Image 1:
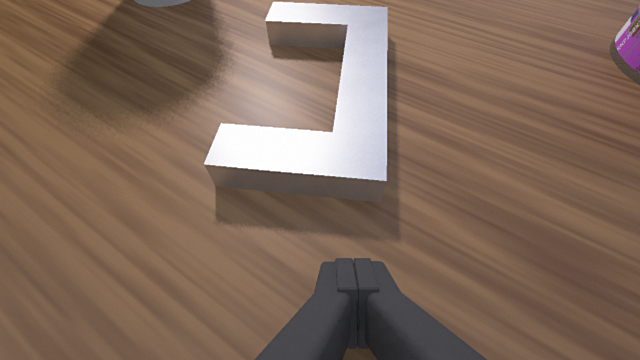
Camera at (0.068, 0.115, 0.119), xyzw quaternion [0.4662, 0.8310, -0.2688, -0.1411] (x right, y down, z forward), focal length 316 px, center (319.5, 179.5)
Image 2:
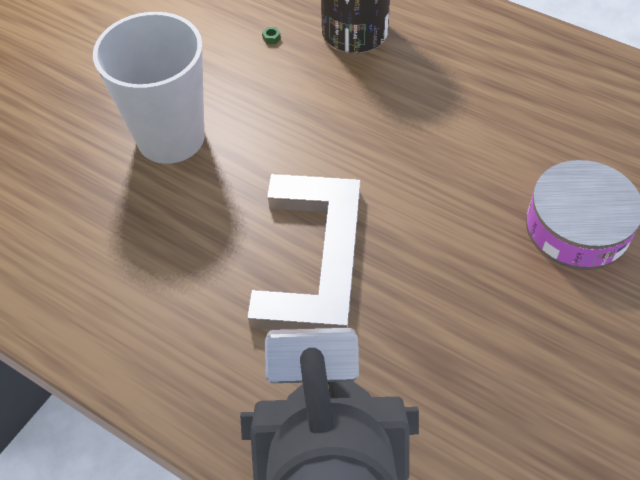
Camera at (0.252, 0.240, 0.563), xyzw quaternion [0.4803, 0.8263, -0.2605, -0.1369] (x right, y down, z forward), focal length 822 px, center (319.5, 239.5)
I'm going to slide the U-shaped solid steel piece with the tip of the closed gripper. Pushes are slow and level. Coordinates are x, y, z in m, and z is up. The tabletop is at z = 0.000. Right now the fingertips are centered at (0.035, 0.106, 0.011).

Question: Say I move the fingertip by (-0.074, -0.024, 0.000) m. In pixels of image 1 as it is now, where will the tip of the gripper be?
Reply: (381, 125)

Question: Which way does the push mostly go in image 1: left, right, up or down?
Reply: up

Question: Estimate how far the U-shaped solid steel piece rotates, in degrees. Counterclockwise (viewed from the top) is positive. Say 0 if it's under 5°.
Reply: 11

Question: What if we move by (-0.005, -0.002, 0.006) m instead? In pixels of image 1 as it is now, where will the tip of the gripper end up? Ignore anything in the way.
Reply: (355, 264)
